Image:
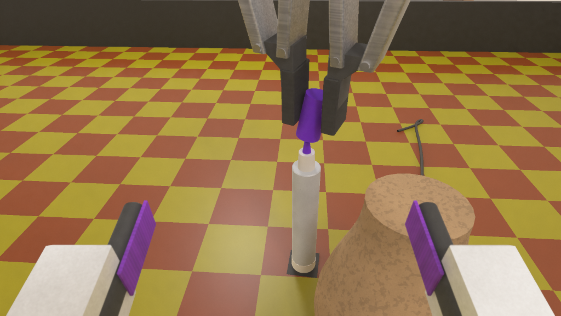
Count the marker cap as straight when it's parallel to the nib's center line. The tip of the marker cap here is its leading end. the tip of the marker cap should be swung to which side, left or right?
right
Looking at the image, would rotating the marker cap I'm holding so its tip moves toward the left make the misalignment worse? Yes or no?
Yes
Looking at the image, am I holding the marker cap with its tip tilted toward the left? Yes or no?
Yes
